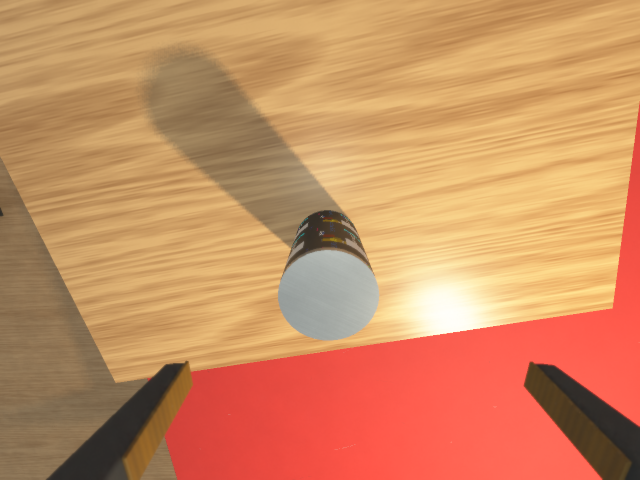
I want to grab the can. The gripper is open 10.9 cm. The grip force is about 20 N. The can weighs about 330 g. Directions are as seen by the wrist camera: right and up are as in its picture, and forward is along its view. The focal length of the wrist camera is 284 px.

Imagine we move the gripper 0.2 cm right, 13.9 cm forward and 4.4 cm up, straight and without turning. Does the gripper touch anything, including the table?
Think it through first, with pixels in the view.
Path of the gripper's tip: (356, 373) to (337, 238)
Height above the table: 21.2 cm to 6.5 cm
Nothing is in the way.
Answer: No
